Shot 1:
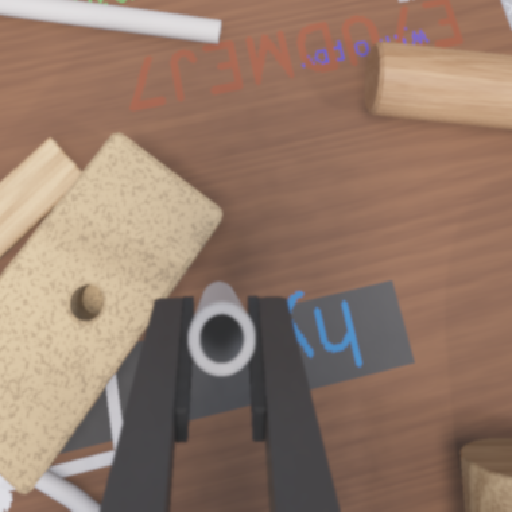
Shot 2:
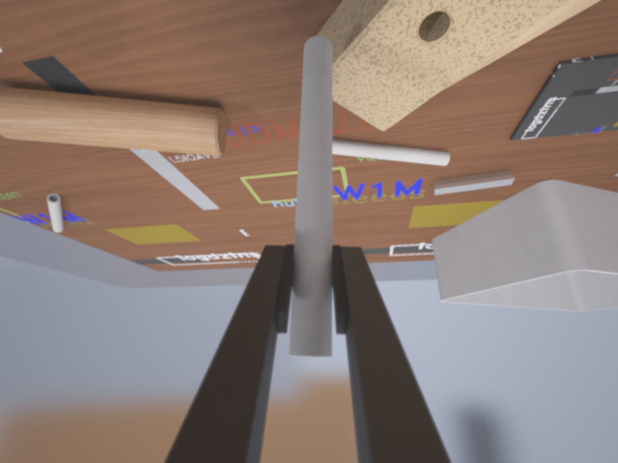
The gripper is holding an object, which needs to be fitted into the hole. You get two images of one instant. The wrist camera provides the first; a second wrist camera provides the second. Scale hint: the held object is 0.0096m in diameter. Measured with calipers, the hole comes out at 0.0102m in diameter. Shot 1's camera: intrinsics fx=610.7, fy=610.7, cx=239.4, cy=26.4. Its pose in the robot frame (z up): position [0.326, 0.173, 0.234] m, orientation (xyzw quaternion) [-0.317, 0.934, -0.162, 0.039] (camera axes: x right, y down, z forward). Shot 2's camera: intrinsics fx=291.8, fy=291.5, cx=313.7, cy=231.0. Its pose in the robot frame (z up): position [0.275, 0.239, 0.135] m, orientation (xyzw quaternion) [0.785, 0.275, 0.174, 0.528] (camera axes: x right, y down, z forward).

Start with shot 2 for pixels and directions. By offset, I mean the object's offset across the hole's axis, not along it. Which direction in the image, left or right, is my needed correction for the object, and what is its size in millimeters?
Right, 38.5 mm
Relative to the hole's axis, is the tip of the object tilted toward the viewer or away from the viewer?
Toward
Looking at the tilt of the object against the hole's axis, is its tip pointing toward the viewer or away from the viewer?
Toward
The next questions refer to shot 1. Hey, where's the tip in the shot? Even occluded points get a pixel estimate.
[218, 299]
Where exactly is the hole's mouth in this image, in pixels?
[86, 303]
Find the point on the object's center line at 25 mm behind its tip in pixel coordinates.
[219, 305]
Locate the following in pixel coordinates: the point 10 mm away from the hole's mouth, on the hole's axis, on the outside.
[78, 306]
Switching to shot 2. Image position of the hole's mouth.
[434, 29]
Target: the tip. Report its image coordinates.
[318, 49]
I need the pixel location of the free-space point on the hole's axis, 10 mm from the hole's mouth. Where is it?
[438, 49]
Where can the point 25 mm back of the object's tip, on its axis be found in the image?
[316, 108]
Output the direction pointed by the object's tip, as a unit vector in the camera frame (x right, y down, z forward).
[0.02, -0.94, 0.35]
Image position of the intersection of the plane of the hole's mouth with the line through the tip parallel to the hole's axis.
[318, 31]
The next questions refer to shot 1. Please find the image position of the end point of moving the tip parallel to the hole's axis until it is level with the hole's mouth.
[218, 296]
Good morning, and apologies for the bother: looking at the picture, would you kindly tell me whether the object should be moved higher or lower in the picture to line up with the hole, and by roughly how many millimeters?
Lower, by 1.6 mm
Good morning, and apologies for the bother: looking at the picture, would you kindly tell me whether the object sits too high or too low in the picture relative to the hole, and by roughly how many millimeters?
Too high, by 1.6 mm
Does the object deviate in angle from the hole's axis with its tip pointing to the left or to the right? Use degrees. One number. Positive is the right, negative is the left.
0
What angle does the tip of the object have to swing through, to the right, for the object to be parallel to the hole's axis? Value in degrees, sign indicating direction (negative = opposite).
0
